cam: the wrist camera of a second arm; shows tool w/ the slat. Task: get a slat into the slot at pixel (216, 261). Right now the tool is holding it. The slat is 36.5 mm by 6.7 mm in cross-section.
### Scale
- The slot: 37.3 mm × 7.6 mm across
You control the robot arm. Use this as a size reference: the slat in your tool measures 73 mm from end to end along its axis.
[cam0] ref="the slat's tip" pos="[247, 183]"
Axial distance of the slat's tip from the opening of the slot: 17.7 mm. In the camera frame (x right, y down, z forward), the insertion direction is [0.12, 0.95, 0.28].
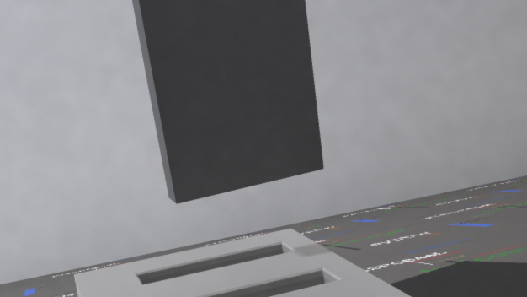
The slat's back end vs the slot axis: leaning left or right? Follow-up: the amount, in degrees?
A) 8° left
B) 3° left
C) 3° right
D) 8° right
B
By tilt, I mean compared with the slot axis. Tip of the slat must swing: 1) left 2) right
1
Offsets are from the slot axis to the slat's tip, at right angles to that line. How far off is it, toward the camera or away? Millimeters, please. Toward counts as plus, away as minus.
-1.9 mm
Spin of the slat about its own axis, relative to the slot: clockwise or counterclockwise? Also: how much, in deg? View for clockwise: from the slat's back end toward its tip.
0°
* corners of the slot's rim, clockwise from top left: [136, 273], [281, 242], [294, 250], [143, 283]
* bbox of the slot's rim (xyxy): [136, 242, 294, 283]
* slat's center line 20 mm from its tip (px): [234, 97]
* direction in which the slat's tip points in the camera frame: [0.16, 0.94, 0.29]
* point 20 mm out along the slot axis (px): [206, 180]
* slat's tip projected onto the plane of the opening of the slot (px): [254, 255]
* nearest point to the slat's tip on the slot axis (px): [207, 190]
